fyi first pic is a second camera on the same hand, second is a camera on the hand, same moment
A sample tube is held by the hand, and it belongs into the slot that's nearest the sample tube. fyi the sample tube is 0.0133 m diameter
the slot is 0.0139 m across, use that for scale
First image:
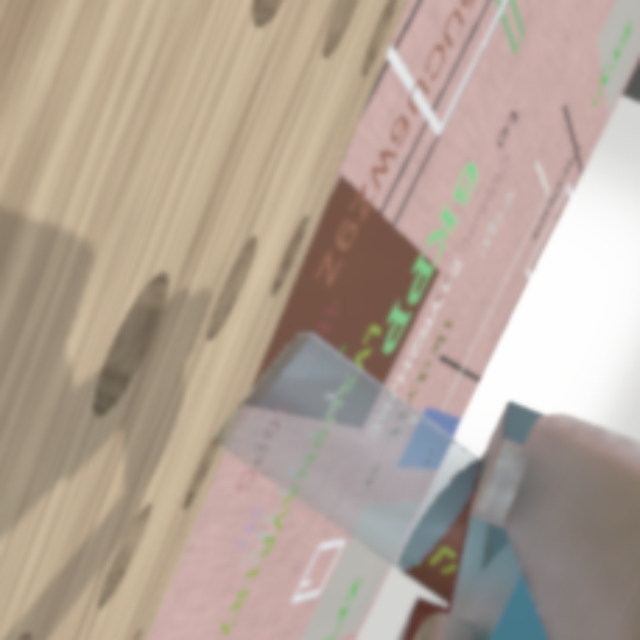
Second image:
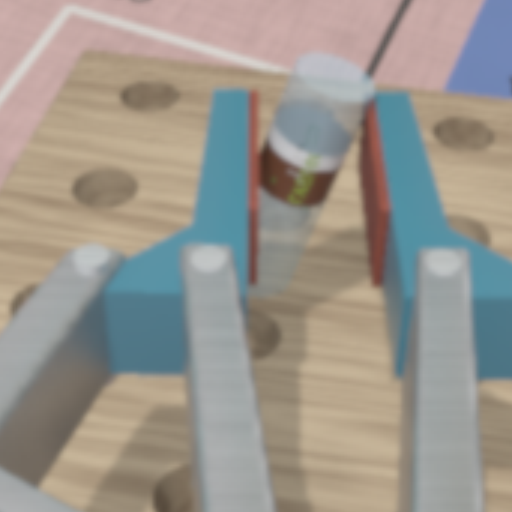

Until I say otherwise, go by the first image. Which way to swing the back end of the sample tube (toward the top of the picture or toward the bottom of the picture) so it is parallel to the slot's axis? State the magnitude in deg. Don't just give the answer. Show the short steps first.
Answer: Tip at (258, 382)
20 mm back along its center line: (427, 504)
If it were straight, that would be at (457, 459)
The difference has a component of 53.0 px toward the bottom of the picture
At about 10.39 px/mm, that's 53.0 / 10.39 = 5.1 mm
Its back end leans asin(5.1 / 20) = 15° that way, so its tip points toward the top of the picture
Answer: Up, 15 deg

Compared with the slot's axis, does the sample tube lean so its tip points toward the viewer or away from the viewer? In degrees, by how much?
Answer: Toward, 7 deg

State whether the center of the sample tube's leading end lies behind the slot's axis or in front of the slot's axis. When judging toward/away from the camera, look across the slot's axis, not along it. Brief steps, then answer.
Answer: The first image: tip at (258, 382), slot at (132, 344)
The second image: tip at (252, 273), slot at (242, 334)
Let g be the gap along the axis, d the offset away from the first image's camera, and s the offset downward in the first image
s ≈ -0.9 mm
In the first image it looks 11.3 mm out along the axis: 0.98 g + 0.21 d = 11.3
In the second image it looks 10.9 mm out along the axis: 0.71 g + 0.63 d - 0.31 s = 10.9
Solving: g = 10.4 mm, d = 5.1 mm
Answer: Behind

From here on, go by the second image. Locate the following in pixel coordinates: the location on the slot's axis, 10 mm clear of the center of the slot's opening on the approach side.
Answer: (243, 293)

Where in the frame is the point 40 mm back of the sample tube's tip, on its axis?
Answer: (328, 93)

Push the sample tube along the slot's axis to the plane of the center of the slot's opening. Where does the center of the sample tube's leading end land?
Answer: (250, 316)

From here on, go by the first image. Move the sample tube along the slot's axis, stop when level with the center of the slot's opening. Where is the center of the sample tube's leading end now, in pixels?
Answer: (148, 339)
